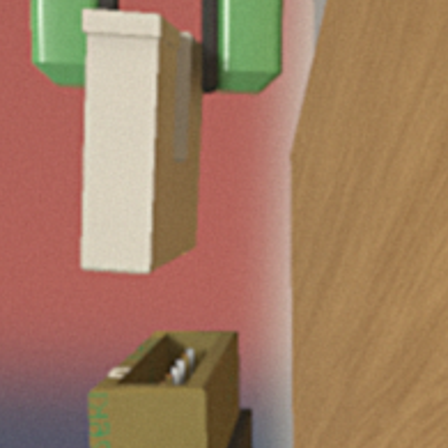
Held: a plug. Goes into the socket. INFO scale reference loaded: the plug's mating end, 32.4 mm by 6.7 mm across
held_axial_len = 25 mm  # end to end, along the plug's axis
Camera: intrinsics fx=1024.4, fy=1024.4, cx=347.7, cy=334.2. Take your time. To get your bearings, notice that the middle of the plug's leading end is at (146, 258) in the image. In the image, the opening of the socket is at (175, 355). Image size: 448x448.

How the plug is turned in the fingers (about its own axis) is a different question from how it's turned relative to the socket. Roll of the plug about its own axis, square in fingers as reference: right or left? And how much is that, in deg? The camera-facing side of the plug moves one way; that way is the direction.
left, 9°
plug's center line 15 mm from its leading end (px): (151, 124)
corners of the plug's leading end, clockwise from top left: (81, 270), (144, 245), (196, 249), (149, 274)
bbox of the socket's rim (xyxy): [114, 332, 221, 385]
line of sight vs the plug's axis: 84°
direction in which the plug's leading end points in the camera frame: [-0.07, 0.99, 0.16]
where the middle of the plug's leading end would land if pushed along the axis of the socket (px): (149, 355)
